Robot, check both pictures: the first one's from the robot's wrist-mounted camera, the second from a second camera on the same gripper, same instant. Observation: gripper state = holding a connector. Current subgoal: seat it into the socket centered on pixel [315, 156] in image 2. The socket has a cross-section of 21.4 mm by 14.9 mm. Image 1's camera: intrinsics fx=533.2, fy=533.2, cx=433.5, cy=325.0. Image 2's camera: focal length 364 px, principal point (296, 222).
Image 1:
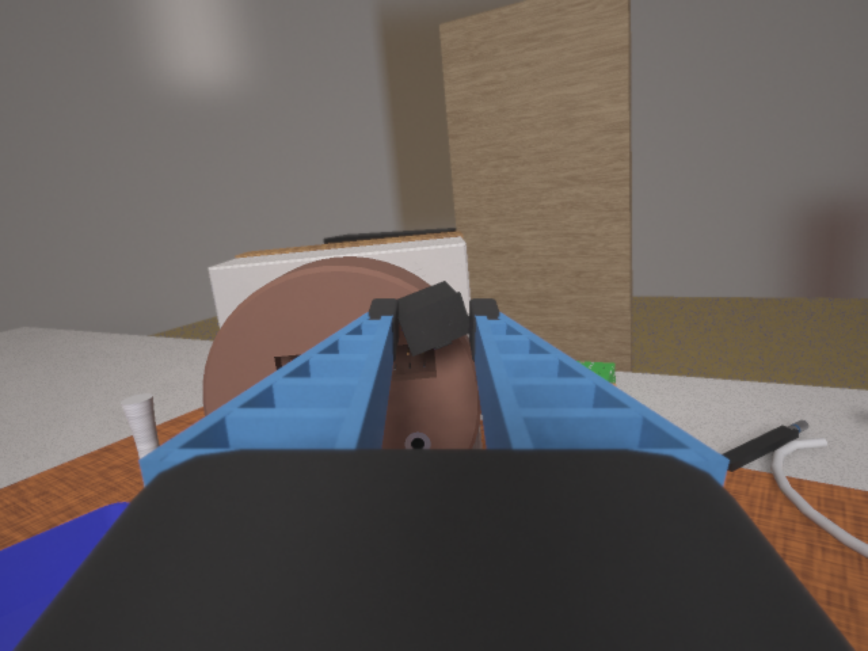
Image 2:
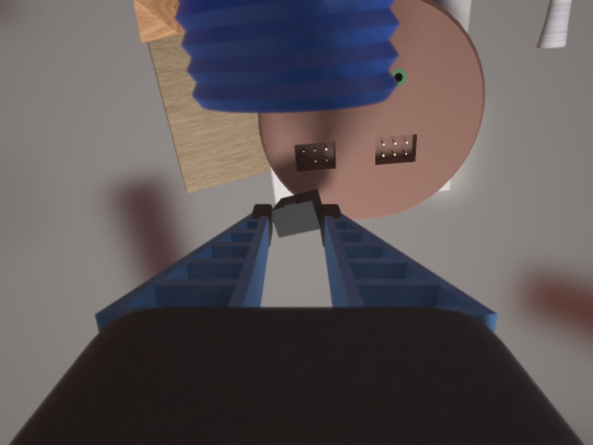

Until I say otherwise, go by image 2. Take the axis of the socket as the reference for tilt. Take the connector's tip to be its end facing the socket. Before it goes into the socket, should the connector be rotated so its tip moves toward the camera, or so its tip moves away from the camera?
It should be rotated so its tip moves toward the camera.

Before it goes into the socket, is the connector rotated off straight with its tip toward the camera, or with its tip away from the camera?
It's rotated with its tip away from the camera.

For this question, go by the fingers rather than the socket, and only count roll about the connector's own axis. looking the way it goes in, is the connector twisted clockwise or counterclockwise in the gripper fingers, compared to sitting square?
counterclockwise

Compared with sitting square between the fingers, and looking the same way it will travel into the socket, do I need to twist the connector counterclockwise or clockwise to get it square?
clockwise

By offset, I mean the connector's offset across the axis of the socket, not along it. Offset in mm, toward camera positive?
-24 mm

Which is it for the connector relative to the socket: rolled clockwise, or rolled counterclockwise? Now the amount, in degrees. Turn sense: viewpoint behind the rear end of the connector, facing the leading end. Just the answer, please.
counterclockwise, 14°

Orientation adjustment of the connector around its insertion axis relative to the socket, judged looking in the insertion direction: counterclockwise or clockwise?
clockwise

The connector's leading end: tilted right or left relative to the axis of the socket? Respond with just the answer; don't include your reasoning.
right

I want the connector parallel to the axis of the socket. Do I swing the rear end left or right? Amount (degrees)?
right, 12°
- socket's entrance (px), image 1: (408, 362)
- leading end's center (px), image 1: (424, 308)
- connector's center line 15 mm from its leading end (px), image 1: (433, 320)
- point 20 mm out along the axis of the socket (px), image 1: (406, 379)
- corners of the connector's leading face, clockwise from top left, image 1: (391, 301), (444, 280), (456, 315), (404, 335)
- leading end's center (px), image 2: (303, 205)
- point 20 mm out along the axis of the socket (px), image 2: (316, 170)
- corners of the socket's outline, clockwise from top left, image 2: (294, 145), (334, 141), (336, 168), (296, 171)
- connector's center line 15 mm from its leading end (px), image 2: (296, 216)
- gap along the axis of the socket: 10 mm
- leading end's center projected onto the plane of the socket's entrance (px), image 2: (303, 198)
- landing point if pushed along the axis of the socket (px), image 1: (424, 303)
